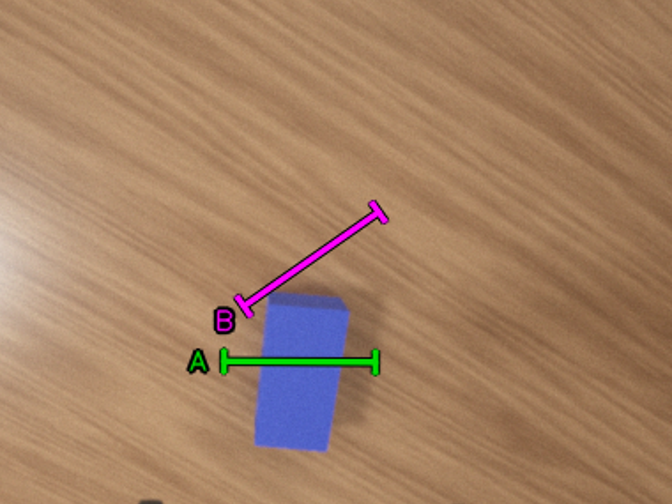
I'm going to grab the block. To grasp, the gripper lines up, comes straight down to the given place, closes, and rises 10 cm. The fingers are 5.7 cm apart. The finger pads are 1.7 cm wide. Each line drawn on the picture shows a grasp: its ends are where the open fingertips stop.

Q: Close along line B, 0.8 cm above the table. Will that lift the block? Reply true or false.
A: false
